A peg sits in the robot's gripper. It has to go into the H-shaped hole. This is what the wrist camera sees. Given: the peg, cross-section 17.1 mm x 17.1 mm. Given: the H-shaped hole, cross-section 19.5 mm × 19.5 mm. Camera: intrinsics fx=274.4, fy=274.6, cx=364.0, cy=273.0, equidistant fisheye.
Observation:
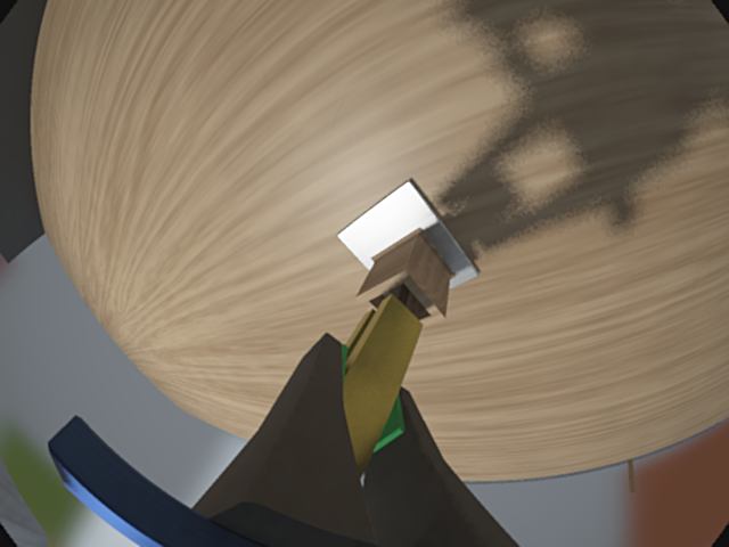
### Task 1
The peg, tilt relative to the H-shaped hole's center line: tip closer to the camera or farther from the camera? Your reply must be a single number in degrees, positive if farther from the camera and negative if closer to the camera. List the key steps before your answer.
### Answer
If it were straight, the peg would be seen about 47° from end-on
It's seen about 43° from end-on
Its rear end leans 47 - 43 = 4° closer to the camera, so its tip points farther from the camera
=> +4
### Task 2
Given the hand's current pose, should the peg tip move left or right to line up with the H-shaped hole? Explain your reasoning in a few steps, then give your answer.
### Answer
Tip at (393, 318), H-shaped hole at (399, 308)
Gap along the axis ≈ 9.1 mm
Pushed straight in, it lands at (398, 303)
Its miss has a component of 2.4 px left
Scale that way ≈ 2.39 px/mm
Offset = 2.4 / 2.39 = 1.0 mm
=> right
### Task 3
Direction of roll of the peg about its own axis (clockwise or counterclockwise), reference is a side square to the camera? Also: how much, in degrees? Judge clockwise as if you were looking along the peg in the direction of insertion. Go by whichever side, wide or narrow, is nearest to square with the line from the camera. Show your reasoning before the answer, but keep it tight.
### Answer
Across its tip, its midline runs from (378, 304) to (407, 332)
Square to the camera, that would run from (375, 309) to (412, 327)
So it's rolled about 24° clockwise
=> clockwise, 24°
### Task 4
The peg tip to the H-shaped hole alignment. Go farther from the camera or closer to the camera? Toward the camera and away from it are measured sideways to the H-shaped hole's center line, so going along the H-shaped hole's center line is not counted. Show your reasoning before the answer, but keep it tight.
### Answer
Tip at (393, 318), H-shaped hole at (399, 308)
Gap along the axis ≈ 9.1 mm
Pushed straight in, it lands at (398, 303)
Its miss has a component of 4.1 px closer to the camera
Scale that way ≈ 1.74 px/mm
Offset = 4.1 / 1.74 = 2.4 mm
=> farther
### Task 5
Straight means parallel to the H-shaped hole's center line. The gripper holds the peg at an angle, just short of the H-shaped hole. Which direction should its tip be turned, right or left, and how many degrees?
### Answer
Left, 5 degrees
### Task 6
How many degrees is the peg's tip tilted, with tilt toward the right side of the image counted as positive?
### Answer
5°
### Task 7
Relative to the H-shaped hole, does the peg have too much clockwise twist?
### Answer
No.
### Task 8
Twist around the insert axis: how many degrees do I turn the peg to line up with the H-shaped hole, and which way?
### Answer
9°, clockwise
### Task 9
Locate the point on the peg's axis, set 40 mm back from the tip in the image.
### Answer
(351, 401)
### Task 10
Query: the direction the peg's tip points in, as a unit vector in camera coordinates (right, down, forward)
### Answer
[0.38, -0.49, 0.79]
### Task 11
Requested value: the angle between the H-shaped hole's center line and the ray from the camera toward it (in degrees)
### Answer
44°
